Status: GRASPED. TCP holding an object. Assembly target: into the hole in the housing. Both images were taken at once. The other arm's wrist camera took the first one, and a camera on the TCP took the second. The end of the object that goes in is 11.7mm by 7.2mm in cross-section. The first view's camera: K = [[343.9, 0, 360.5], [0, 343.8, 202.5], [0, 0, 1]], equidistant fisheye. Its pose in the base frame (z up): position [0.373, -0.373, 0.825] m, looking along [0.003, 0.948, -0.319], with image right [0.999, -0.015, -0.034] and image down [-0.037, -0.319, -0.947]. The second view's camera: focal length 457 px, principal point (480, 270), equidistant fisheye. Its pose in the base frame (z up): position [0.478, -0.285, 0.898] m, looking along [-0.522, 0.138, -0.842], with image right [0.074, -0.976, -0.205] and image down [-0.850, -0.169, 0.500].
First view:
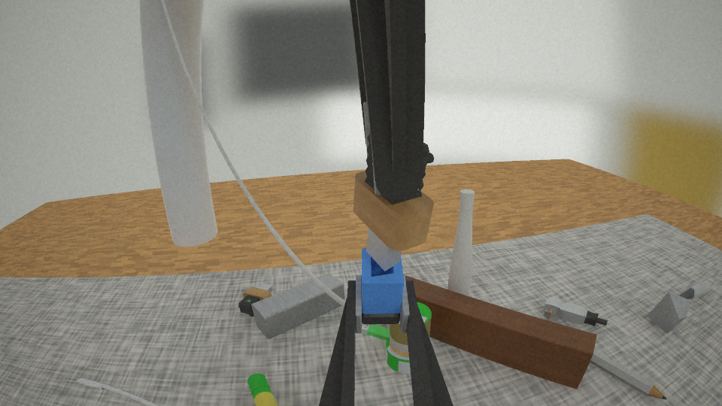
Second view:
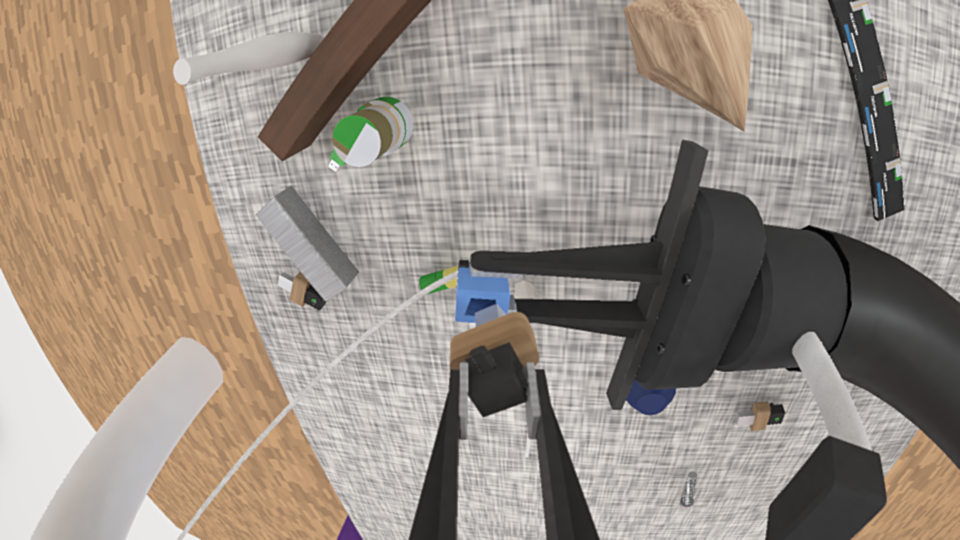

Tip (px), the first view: (384, 258)
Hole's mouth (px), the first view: (381, 264)
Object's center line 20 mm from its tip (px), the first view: (390, 209)
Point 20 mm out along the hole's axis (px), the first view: (384, 218)
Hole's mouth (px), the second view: (482, 307)
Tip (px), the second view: (490, 315)
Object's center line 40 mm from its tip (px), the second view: (496, 391)
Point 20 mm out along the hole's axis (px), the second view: (483, 342)
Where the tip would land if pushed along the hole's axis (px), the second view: (489, 307)
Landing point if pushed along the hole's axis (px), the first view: (383, 269)

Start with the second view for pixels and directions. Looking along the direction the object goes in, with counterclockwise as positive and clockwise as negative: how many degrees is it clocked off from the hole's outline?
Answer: 31°

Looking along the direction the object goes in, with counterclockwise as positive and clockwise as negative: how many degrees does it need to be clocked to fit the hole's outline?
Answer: -31°

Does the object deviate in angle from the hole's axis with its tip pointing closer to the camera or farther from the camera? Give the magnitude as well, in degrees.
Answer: Farther, 3°

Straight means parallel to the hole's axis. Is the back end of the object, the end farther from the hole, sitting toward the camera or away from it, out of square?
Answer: Toward the camera

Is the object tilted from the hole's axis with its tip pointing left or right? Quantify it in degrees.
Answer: Left, 1°

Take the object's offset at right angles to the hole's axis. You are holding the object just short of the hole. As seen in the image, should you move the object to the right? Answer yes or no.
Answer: No

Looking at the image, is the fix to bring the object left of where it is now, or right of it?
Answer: The fix is to bring it left.

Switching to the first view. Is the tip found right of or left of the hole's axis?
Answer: Right
